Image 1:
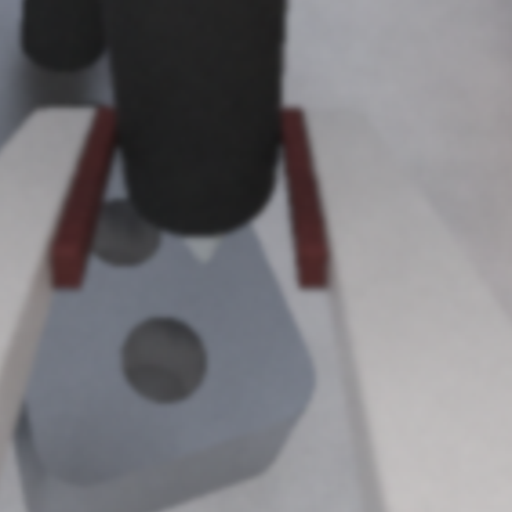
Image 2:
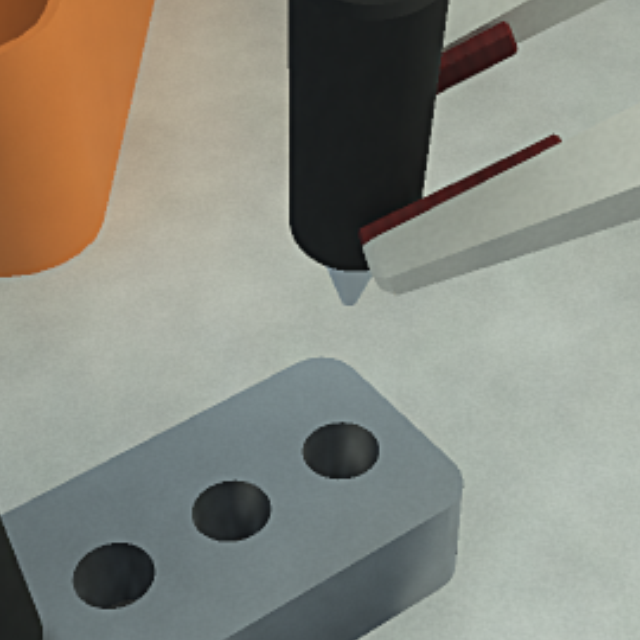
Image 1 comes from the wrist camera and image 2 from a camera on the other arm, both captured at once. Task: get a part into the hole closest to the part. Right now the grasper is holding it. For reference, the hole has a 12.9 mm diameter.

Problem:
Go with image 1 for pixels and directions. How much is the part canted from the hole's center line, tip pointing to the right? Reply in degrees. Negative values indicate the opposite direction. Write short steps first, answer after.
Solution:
Tip at [203, 252]
30 mm back along its center line: [198, 89]
If it were straight, that would be at [258, 92]
The difference has a component of 57.6 px to the left
At about 9.81 px/mm, that's 57.6 / 9.81 = 5.9 mm
Its rear end leans asin(5.9 / 30) = 11° that way, so its tip points to the right
Answer: +11
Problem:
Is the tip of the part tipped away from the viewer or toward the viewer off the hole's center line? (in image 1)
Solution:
Away
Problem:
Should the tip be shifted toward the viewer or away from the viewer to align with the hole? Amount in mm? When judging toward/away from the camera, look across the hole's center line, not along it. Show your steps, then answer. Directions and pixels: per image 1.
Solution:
Image 1: tip at [203, 252], hole at [164, 358]
Image 2: tip at [349, 299], hole at [340, 450]
Let g be the gap along the axis, d the offset away from image 1's camera, and s the offset to the right in image 1
s ≈ 0.4 mm
In image 1 it looks 12.6 mm out along the axis: 0.45 g + 0.89 d = 12.6
In image 2 it looks 21.8 mm out along the axis: 0.68 g + 0.04 d + 0.73 s = 21.8
Solving: g = 31.7 mm, d = -1.9 mm
Answer: Away, 1.9 mm
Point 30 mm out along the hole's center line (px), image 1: [202, 246]
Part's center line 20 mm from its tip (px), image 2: [355, 202]
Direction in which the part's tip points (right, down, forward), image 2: [0.01, 0.45, 0.89]
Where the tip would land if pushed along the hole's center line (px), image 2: [352, 448]
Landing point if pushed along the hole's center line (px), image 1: [162, 371]
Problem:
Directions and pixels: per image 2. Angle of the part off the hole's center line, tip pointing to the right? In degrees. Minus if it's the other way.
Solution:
-3
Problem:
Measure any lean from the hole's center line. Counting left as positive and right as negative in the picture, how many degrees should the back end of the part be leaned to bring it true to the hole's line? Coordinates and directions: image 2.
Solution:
3°
